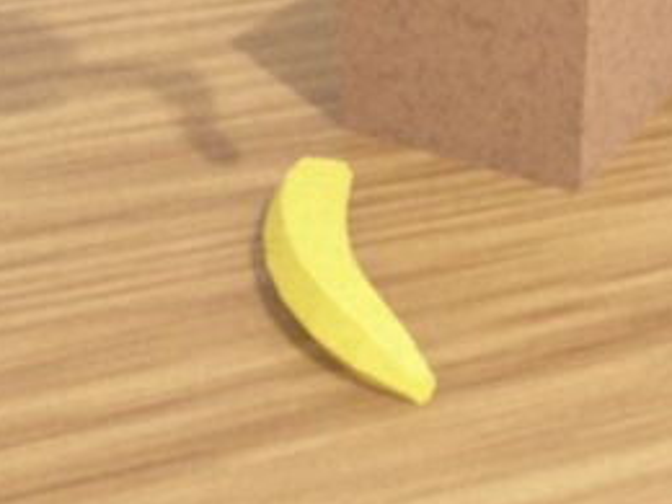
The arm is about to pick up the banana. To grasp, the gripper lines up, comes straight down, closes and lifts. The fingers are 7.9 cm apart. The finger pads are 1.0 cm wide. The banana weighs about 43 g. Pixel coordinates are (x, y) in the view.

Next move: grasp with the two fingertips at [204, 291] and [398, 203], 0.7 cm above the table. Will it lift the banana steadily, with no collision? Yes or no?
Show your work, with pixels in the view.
Way in: clear.
The fingers overlap it by 1.6 cm from their tips.
Width at the pads: 3.8 cm
Once gripped, the pads press on it about 5° from head-on.
Weight: about 43 g
Center of mass: [324, 258], 1.6 cm horizontally from the middle of where it's gripped
The pads can hold that.
Answer: Yes
